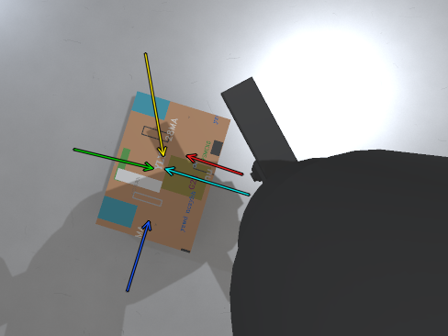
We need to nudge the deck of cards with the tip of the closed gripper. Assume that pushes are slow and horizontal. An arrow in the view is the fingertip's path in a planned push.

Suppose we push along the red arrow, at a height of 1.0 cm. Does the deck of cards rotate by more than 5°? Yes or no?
Yes
